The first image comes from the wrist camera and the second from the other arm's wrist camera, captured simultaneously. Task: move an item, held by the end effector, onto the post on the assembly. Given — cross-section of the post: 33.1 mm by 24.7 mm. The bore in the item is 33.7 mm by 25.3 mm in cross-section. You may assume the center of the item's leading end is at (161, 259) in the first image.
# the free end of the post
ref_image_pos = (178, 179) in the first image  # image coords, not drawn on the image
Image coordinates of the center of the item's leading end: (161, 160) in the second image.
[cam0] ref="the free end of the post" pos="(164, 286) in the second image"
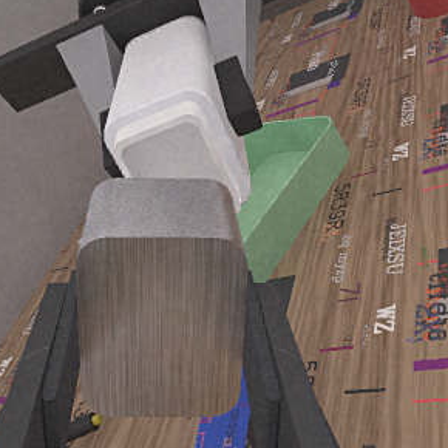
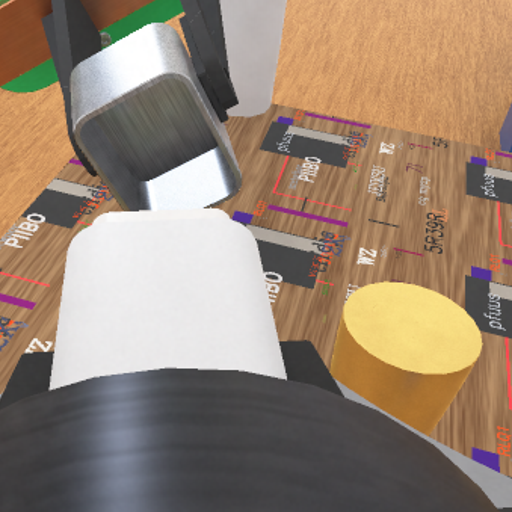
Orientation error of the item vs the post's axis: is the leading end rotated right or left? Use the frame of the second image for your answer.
Right
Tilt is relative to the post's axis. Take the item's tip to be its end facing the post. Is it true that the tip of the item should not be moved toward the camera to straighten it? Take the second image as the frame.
No
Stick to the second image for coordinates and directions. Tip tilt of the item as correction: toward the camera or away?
As correction, the tip should be tilted 5° toward the camera.
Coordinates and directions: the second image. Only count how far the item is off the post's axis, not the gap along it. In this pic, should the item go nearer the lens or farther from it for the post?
Farther
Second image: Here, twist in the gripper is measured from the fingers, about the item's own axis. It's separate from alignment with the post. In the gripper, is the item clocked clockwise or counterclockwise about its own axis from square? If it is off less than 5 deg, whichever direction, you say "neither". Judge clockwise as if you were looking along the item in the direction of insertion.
neither
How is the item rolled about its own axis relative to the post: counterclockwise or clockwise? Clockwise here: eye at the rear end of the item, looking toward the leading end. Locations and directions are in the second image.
Clockwise
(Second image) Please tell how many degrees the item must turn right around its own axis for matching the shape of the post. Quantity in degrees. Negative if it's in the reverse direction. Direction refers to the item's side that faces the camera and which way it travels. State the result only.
25
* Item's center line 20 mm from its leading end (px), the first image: (161, 318)
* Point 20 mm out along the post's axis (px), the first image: (176, 222)
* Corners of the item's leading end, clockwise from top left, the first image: (89, 177), (233, 177), (226, 333), (95, 333)
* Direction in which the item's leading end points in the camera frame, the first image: [0.00, -0.34, 0.94]
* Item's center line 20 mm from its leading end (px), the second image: (152, 115)
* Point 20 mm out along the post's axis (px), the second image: (161, 228)
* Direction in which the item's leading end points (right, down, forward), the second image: [0.13, 0.70, -0.71]
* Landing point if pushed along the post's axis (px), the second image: (166, 263)
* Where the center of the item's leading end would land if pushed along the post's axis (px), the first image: (167, 164)
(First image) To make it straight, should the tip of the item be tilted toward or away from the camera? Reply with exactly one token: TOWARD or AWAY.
TOWARD
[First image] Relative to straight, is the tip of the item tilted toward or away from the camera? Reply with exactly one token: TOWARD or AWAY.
AWAY
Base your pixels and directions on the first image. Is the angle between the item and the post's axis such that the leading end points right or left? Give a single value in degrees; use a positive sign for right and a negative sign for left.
-2
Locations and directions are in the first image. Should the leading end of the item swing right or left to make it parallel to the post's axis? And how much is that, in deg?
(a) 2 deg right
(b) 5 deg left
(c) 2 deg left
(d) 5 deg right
a
